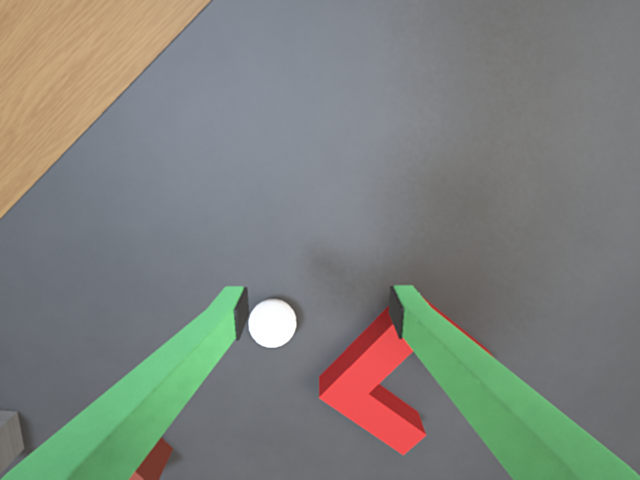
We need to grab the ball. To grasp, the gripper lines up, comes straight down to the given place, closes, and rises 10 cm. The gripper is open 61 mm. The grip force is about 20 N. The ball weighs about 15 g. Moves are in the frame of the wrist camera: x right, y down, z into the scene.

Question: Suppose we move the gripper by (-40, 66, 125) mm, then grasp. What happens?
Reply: The fingers miss it, and close on air.
